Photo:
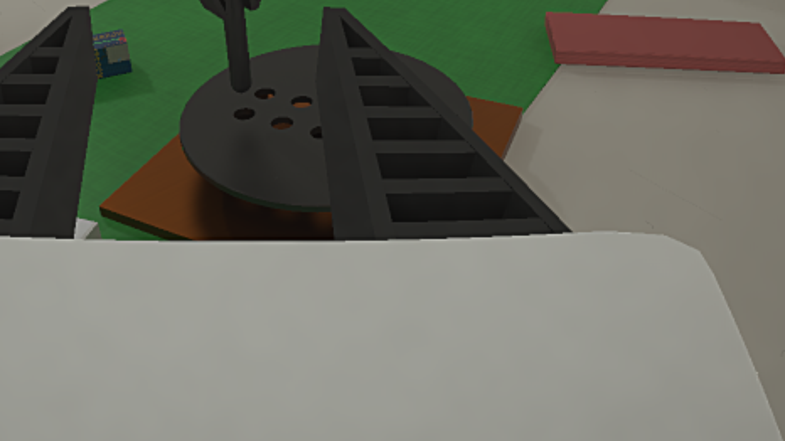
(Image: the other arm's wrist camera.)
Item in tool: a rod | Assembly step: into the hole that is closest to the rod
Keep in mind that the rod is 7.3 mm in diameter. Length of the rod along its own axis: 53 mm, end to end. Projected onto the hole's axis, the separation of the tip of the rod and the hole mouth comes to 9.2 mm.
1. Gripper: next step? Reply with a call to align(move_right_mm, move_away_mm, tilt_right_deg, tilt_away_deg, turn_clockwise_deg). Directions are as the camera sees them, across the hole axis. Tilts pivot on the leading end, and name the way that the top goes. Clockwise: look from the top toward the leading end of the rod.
align(0.0, 0.0, 0, 0, 0)
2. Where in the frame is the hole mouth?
(244, 113)
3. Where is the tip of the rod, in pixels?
(242, 91)
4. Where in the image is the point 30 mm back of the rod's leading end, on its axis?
(233, 12)
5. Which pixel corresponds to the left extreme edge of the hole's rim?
(233, 115)
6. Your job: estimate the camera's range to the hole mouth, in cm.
27.2 cm
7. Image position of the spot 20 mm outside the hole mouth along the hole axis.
(239, 63)
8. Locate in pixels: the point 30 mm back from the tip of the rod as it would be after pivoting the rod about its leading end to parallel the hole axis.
(233, 12)
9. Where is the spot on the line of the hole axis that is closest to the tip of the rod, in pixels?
(242, 91)
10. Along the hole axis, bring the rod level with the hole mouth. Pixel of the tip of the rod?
(244, 113)
